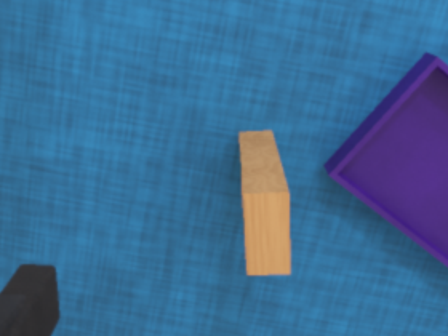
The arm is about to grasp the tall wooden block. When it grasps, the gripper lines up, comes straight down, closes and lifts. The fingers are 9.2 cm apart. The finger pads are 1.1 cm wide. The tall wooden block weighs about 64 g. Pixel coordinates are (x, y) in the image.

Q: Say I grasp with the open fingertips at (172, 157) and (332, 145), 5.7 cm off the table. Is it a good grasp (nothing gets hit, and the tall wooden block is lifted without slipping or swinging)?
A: Yes.
